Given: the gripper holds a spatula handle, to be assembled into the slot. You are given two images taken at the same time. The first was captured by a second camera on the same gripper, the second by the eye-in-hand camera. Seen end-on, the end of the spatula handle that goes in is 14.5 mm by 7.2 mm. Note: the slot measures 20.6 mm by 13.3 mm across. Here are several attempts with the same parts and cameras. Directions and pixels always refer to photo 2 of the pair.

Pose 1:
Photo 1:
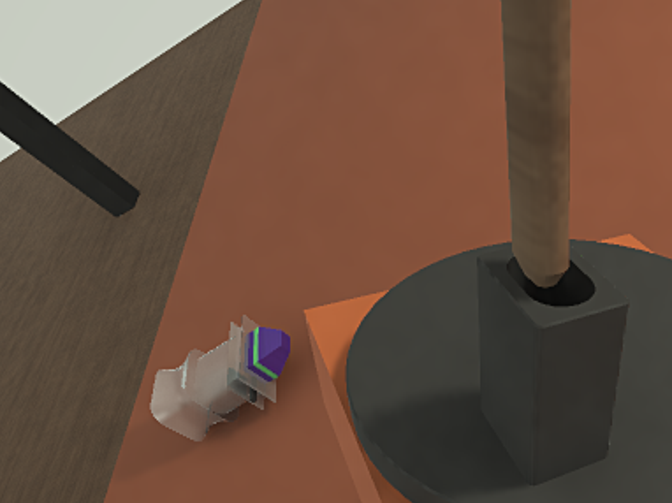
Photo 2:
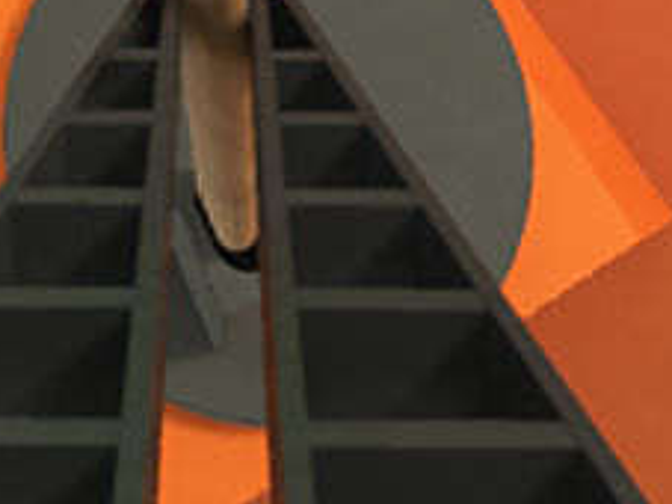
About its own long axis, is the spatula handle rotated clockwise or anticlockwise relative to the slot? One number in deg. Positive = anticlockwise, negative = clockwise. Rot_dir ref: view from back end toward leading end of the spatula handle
-1.0
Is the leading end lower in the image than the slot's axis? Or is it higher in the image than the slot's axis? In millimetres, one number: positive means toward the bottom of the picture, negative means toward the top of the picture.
1.0
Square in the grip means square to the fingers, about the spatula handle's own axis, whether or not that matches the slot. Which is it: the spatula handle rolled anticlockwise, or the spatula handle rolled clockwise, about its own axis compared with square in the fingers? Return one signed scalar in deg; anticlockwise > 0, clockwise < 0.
25.9
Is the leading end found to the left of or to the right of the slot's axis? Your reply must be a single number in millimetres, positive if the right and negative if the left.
-1.9
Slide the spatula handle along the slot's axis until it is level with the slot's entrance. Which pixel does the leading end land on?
(227,212)

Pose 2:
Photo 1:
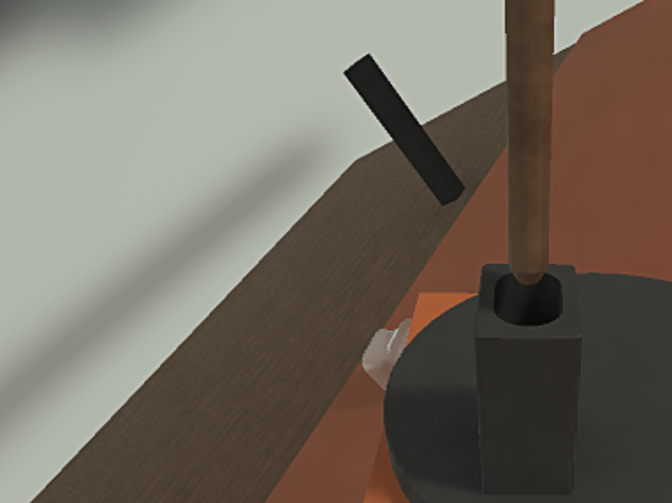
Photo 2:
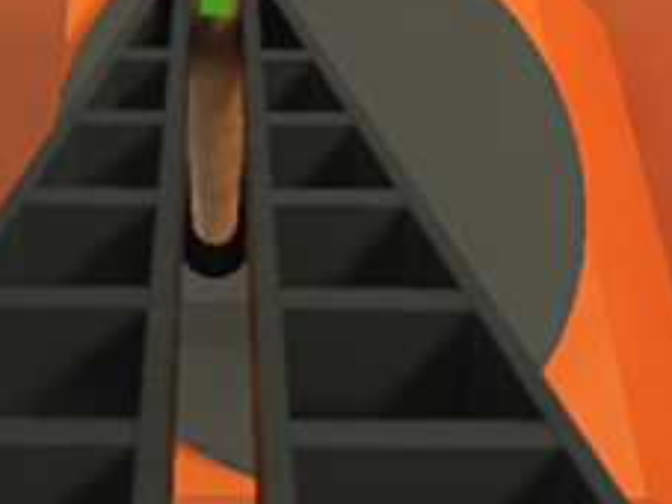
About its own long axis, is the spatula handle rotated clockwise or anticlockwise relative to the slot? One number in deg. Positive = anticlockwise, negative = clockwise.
0.0
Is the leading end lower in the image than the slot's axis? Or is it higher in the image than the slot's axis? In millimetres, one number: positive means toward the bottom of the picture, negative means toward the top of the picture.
0.0
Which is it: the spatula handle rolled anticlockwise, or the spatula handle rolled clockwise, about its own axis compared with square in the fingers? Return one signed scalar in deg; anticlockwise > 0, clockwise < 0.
0.0
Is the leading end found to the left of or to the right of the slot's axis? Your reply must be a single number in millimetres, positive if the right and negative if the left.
0.0
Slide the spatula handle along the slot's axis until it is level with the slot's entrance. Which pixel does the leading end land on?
(215,211)

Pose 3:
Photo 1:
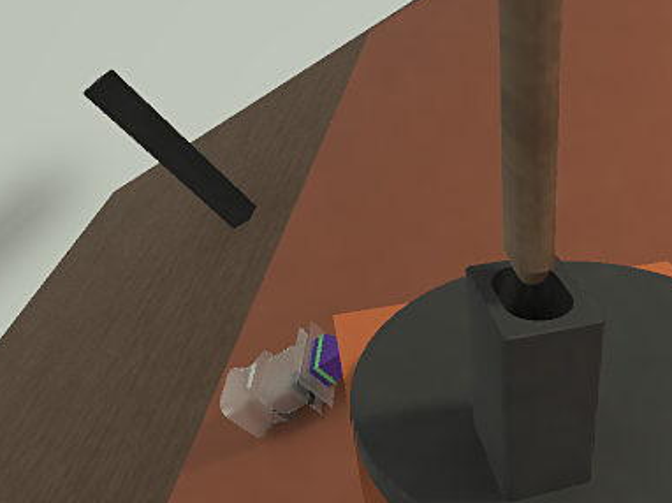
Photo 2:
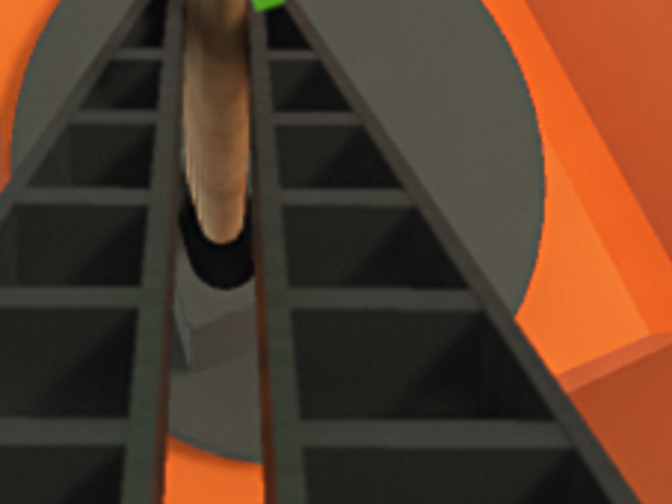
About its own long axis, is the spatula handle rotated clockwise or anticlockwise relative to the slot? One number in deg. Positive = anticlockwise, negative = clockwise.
0.0
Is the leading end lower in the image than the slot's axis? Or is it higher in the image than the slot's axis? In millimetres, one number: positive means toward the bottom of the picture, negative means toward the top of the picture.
-2.3
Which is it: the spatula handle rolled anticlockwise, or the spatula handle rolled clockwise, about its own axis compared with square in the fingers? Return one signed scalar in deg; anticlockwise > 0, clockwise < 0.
18.6
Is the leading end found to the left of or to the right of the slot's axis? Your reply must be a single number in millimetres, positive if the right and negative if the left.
-0.7
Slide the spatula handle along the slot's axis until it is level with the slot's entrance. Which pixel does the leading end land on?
(214,207)

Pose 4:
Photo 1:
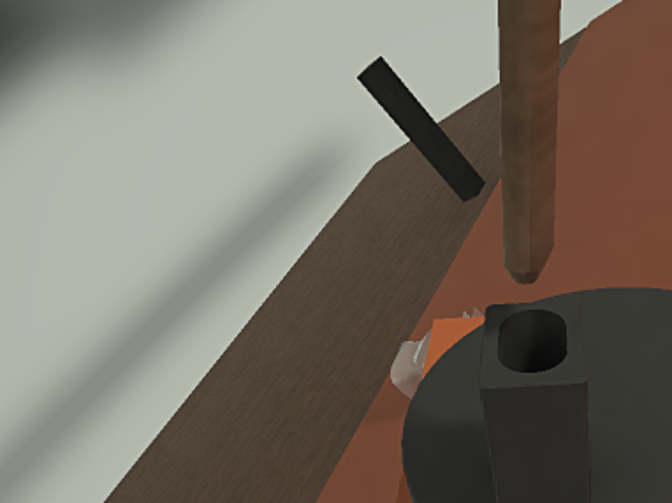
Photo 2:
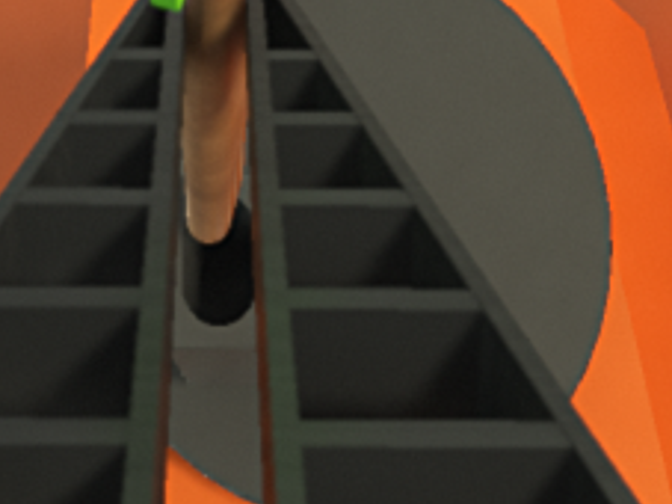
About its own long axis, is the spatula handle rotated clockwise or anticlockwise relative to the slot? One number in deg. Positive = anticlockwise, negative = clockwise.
-17.3
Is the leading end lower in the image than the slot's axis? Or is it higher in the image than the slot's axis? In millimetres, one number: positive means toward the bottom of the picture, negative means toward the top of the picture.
-5.8
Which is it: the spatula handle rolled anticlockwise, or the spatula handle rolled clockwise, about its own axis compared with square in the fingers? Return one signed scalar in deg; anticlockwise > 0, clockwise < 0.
-17.3
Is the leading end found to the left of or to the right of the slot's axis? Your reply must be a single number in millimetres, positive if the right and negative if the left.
0.2
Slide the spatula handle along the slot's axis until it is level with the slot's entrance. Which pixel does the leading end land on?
(220,220)

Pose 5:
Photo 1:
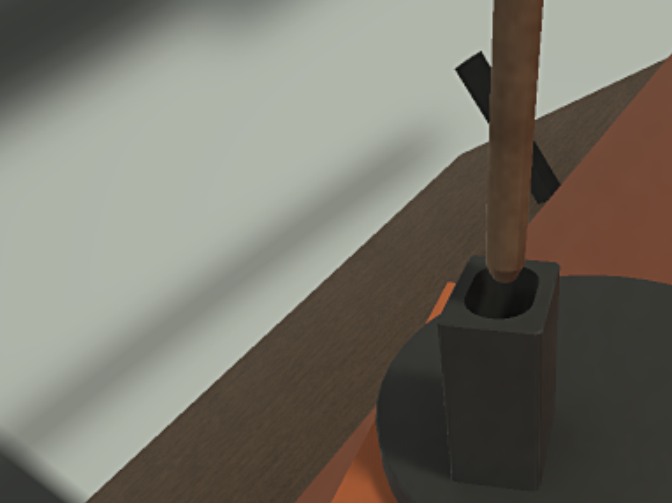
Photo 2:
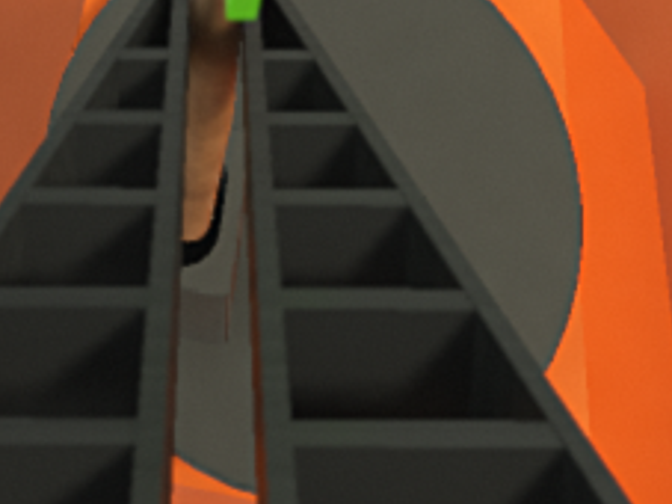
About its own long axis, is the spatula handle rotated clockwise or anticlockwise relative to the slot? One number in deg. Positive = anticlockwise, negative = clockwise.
9.1
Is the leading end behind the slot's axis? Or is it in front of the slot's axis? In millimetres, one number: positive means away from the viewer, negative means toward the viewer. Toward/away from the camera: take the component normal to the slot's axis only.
-1.3
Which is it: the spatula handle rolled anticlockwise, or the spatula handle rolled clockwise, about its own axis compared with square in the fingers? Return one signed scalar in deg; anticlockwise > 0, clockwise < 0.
-0.2
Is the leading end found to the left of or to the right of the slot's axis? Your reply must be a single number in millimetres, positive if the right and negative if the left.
0.4
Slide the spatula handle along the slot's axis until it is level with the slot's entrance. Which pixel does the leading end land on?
(189,207)
